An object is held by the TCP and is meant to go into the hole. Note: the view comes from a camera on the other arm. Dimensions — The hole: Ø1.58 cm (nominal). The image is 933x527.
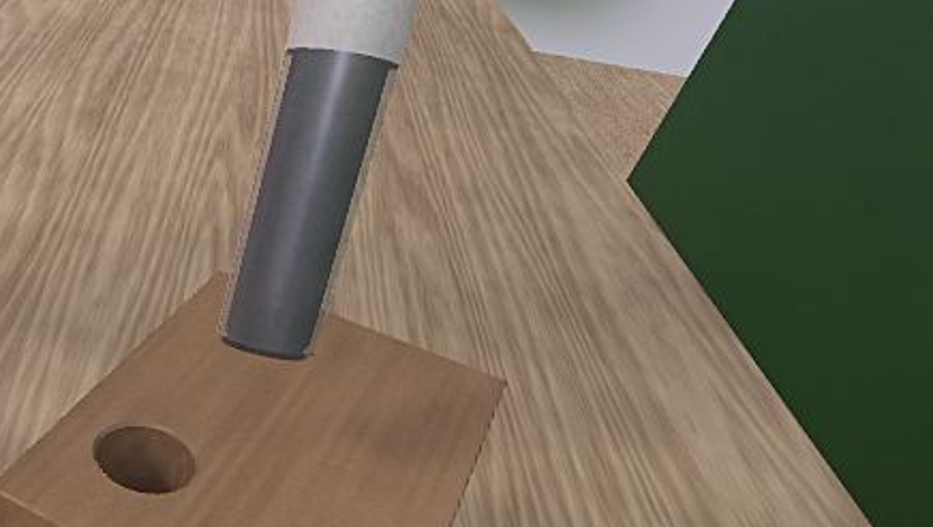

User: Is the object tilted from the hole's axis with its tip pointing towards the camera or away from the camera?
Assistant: towards
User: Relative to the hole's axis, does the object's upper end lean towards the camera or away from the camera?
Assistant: away
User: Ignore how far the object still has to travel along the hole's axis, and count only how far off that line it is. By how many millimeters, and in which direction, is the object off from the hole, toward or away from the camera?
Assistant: 7.5 mm away from the camera
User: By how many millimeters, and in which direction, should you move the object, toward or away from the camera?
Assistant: 7.5 mm toward the camera
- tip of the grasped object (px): (263, 348)
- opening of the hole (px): (146, 455)
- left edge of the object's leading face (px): (220, 338)
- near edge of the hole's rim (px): (135, 488)
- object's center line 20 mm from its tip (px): (302, 203)
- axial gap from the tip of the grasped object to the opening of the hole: 19.3 mm
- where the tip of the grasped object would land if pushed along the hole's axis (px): (229, 448)
